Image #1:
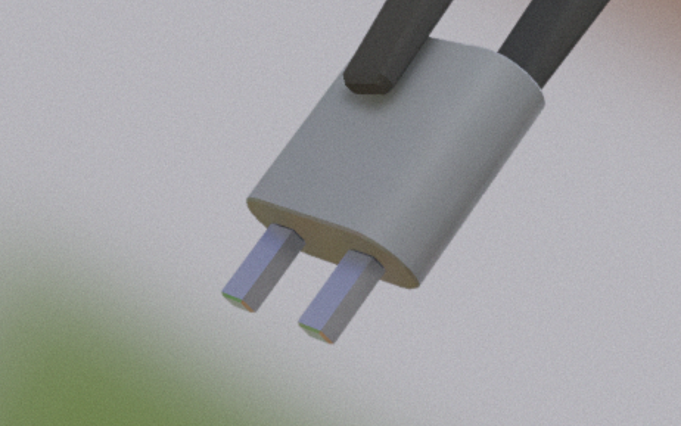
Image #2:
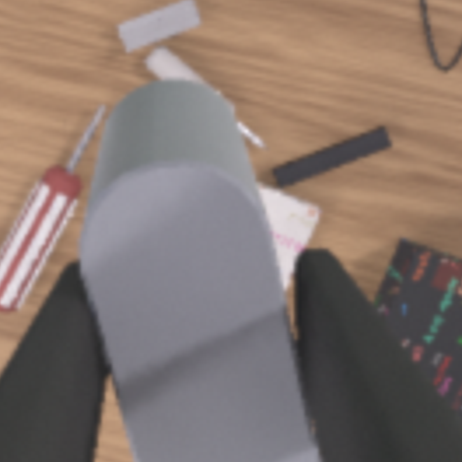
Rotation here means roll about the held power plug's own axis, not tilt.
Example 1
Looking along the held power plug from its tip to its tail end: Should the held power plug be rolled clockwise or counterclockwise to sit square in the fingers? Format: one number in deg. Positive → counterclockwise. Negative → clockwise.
10

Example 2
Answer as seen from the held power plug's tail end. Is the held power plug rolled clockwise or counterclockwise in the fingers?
Counterclockwise

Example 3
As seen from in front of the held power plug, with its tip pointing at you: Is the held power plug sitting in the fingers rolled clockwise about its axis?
Yes

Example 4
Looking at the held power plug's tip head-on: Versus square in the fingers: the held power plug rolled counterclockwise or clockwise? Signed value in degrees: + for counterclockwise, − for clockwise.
-10
